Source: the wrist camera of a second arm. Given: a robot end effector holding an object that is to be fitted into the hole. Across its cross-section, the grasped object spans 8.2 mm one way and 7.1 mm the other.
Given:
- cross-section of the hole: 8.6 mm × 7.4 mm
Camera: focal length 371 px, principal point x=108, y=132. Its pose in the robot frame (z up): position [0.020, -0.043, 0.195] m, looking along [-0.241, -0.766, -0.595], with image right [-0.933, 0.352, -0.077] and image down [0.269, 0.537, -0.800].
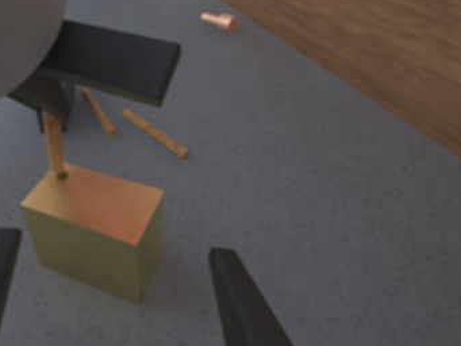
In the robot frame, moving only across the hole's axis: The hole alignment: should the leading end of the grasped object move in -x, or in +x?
-x

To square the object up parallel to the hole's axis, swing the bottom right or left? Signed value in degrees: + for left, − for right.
-4

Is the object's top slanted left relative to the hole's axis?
No

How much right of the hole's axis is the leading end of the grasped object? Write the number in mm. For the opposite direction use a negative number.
-2

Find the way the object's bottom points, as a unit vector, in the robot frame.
[0.07, -0.07, -1.00]

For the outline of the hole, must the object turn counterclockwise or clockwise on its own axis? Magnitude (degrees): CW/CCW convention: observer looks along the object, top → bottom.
Hard to tell from this view: somewhere between 8° clockwise and 25° counterclockwise. A closer look or another angle would help.

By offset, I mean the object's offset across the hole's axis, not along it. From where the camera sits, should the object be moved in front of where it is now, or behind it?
in front

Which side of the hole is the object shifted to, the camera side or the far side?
The far side, 2 mm.

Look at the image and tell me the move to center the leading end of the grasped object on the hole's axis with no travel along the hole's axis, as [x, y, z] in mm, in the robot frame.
[-2.1, 2.6, 0.0]

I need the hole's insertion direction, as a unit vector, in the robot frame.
[0.00, 0.00, -1.00]

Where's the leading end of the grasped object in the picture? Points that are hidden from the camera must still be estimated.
x=56, y=168

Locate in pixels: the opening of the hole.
x=62, y=175

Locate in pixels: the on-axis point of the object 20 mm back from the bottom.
x=53, y=141

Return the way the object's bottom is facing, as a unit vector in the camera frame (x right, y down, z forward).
[-0.01, 0.77, 0.63]

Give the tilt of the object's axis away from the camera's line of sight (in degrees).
46°

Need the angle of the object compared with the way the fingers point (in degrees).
34°

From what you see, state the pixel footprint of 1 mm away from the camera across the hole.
1.2

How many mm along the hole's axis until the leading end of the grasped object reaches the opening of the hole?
4 mm

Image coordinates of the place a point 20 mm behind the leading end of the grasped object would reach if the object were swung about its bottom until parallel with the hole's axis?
x=50, y=140

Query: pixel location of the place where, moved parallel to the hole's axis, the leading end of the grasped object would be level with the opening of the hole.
x=57, y=173
